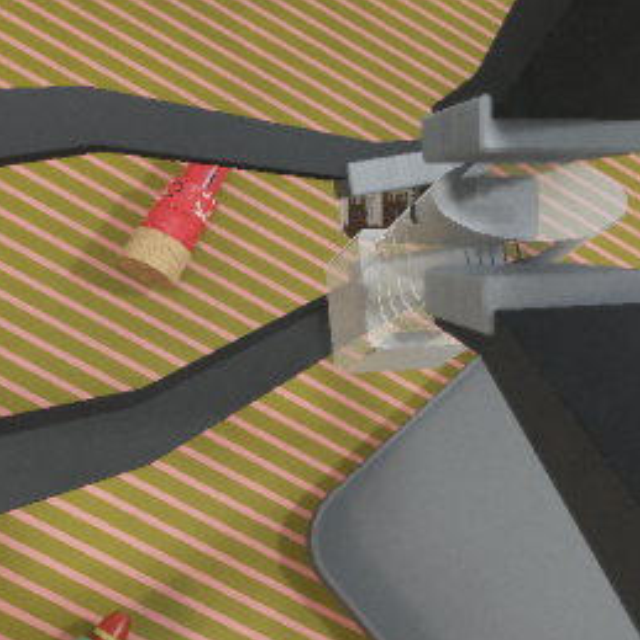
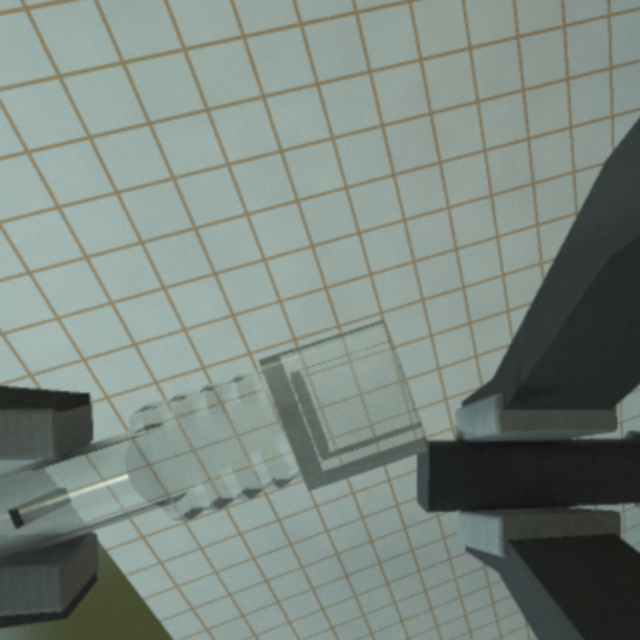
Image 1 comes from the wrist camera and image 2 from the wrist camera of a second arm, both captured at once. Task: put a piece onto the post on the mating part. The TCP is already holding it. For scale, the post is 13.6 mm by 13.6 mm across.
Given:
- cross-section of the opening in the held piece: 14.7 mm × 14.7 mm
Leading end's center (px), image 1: x=383, y=315
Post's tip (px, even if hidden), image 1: x=507, y=208
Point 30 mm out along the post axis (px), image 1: x=560, y=207
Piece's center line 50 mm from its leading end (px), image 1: x=495, y=228
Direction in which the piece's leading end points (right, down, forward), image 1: [-0.44, 0.38, 0.81]
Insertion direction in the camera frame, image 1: [-0.33, 0.06, 0.94]
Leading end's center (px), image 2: x=406, y=382
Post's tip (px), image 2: x=422, y=475
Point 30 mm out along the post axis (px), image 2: x=267, y=479
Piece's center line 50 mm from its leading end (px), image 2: x=103, y=482
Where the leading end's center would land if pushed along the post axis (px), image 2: x=452, y=383
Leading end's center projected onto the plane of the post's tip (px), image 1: x=375, y=312
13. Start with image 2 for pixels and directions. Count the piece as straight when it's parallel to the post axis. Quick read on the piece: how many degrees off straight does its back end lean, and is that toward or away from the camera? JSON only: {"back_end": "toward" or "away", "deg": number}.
{"back_end": "away", "deg": 11}
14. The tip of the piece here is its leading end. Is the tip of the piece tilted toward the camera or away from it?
toward
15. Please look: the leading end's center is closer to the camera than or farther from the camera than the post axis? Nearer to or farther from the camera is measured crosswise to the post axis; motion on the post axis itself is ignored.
Closer
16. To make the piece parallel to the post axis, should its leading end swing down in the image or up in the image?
Down
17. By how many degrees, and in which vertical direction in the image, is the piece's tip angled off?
18° up
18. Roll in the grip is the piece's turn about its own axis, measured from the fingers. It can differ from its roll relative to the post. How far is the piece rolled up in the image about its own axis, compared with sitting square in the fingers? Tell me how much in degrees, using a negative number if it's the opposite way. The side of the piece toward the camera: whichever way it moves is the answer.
-2
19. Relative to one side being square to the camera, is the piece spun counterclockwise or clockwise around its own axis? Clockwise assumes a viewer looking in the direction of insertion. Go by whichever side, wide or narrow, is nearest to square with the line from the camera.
Clockwise
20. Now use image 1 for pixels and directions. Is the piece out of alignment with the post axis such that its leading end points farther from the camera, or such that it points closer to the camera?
Closer
